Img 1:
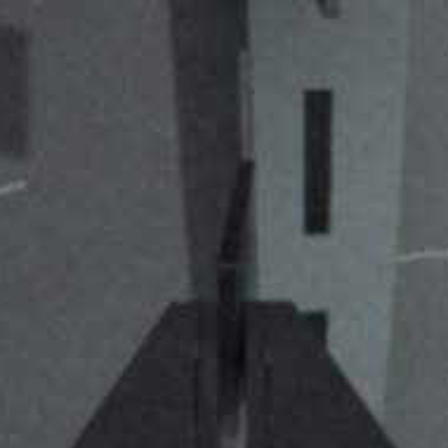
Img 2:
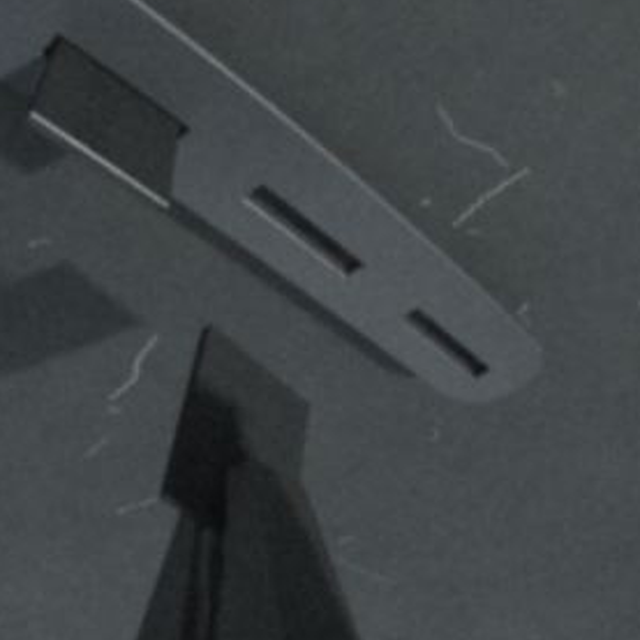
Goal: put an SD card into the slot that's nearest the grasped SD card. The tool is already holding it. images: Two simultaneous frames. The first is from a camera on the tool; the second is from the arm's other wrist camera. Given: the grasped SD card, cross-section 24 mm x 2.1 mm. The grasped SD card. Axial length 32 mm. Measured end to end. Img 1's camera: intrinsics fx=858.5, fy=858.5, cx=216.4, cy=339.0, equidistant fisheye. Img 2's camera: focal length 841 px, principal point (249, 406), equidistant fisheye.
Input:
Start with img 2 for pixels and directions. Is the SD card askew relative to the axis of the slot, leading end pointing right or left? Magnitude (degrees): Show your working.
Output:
Leading end at (258, 367)
30 mm back along its center line: (227, 524)
If it were straight, that would be at (255, 528)
The difference has a component of 27.7 px left
At about 6.94 px/mm, that's 27.7 / 6.94 = 4.0 mm
Its tail end leans asin(4.0 / 30) = 8° that way, so its leading end points right
Answer: 8 degrees right
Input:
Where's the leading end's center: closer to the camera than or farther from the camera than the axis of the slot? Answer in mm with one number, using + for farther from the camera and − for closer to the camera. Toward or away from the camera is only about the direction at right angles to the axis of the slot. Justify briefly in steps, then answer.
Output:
Img 2: leading end at (258, 367), slot at (306, 233)
Img 1: leading end at (247, 241), slot at (317, 165)
Let g be the gap along the axis, d the offset away from img 2's camera, and s the offset to the right in img 2
s ≈ -8.5 mm
In img 2 it looks 21.5 mm out along the axis: 0.66 g + 0.75 d + 0.03 s = 21.5
In img 1 it looks -11.7 mm across the axis (right is positive): -0.82 d + 0.57 s = -11.7
Solving: g = 23.5 mm, d = 8.4 mm
Answer: 8.4
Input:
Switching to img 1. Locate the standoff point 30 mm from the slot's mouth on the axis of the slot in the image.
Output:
(337, 262)
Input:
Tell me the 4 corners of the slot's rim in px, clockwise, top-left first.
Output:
(303, 90), (331, 90), (329, 234), (303, 235)
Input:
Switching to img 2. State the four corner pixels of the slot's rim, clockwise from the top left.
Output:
(244, 199), (262, 185), (364, 265), (346, 277)
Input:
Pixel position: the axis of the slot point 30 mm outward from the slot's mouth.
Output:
(311, 364)
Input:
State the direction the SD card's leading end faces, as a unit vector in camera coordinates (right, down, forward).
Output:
[0.15, -0.78, 0.60]
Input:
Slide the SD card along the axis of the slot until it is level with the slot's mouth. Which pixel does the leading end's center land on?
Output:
(259, 267)
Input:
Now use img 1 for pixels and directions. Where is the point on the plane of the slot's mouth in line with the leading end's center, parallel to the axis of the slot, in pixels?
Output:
(244, 168)
